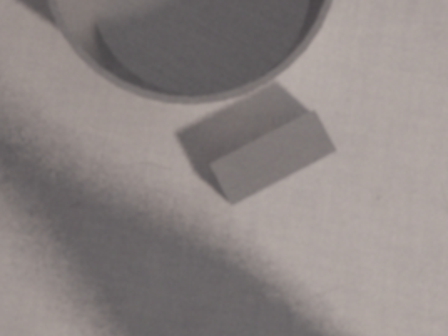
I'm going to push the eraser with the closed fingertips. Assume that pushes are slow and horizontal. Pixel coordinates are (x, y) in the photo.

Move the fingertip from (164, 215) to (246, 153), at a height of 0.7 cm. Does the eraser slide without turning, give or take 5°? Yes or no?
No
